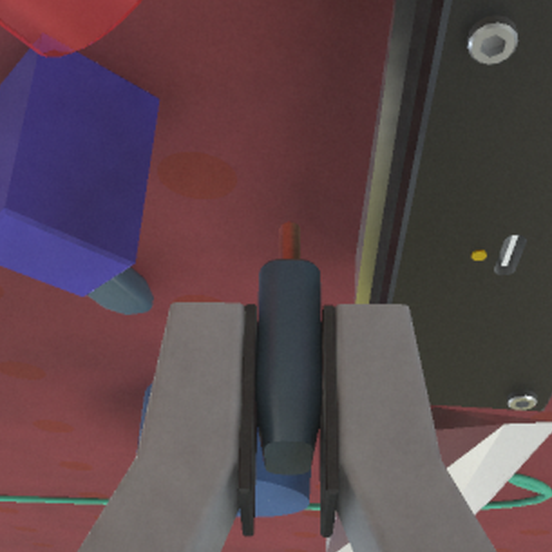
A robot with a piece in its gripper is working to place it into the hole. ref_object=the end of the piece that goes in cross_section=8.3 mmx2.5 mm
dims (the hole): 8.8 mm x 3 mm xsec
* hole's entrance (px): (510, 255)
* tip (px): (289, 242)
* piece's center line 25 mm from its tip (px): (288, 419)
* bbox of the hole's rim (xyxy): [494, 234, 526, 275]
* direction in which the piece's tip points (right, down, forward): [0.01, -0.86, 0.51]
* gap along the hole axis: 8.0 mm
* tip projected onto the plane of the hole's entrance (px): (293, 195)
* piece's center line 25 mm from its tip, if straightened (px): (275, 418)
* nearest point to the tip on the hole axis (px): (514, 302)

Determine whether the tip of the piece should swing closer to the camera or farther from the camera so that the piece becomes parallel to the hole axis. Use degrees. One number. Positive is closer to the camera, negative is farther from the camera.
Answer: -0.6

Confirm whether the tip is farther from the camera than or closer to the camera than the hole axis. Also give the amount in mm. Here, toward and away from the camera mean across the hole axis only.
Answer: closer, 13.8 mm

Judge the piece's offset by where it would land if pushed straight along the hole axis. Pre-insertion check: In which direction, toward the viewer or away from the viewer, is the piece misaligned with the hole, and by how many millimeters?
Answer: Toward the viewer, 13.8 mm

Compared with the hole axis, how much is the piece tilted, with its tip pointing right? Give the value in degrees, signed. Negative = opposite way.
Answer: -3.2

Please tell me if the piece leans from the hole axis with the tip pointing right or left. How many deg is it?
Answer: left, 3.2°
